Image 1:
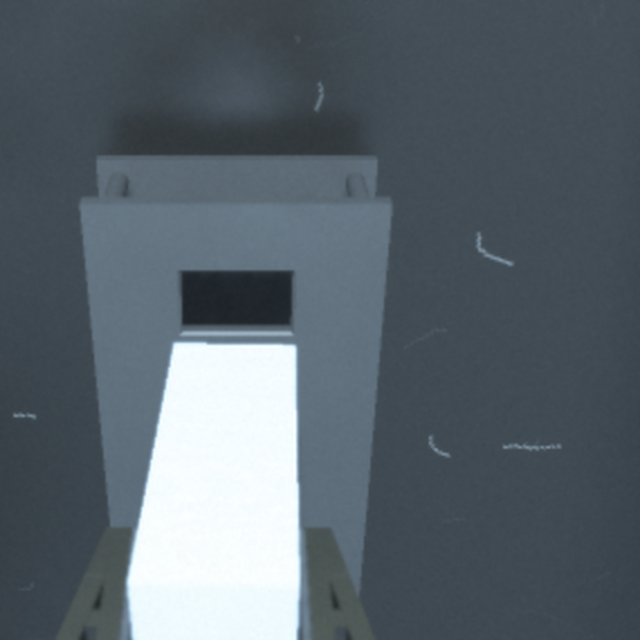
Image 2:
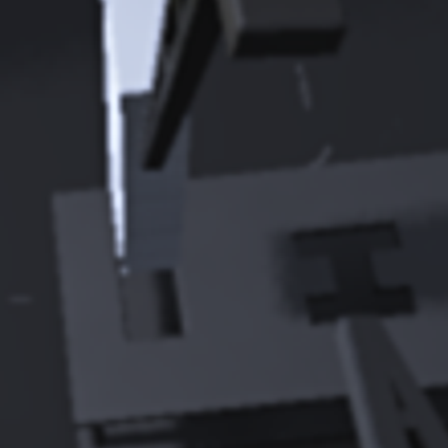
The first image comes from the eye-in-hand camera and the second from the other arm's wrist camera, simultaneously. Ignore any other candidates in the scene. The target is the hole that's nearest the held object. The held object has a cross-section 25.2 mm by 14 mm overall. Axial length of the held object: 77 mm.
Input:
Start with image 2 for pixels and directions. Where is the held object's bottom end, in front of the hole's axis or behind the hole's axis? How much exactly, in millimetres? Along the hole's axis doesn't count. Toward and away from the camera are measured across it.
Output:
In front, 0.3 mm
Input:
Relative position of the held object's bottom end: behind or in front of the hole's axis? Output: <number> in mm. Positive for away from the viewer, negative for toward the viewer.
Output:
-0.3
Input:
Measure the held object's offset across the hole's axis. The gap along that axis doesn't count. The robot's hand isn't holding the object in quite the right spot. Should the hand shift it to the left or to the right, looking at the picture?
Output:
It should shift it to the right.
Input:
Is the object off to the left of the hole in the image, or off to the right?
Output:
It's off to the left.
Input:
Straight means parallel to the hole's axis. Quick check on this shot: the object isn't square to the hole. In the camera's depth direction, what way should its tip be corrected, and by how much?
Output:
Toward the camera, 2°
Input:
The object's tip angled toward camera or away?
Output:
away
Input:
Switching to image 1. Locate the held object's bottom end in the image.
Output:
[234, 374]
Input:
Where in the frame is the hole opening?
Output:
[236, 303]
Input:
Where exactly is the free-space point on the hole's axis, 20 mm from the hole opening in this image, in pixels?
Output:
[236, 340]
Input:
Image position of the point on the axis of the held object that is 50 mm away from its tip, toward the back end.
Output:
[223, 513]
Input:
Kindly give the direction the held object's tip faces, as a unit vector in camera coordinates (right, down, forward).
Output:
[0.03, -0.58, 0.81]
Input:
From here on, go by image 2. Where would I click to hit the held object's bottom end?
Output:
[145, 225]
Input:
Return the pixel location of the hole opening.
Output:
[150, 293]
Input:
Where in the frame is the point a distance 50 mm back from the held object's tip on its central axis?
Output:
[146, 114]
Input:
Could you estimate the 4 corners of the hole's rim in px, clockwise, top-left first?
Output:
[117, 254], [172, 248], [185, 334], [128, 340]
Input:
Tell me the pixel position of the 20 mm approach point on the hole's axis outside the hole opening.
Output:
[151, 260]
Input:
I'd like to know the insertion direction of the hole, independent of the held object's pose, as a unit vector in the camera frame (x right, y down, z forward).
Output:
[0.05, 0.45, 0.89]
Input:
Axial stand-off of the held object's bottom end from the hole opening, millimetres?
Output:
38.9 mm
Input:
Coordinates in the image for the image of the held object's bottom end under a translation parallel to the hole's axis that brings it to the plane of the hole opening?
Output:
[145, 294]
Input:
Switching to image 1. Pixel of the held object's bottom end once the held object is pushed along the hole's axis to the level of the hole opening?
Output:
[236, 297]
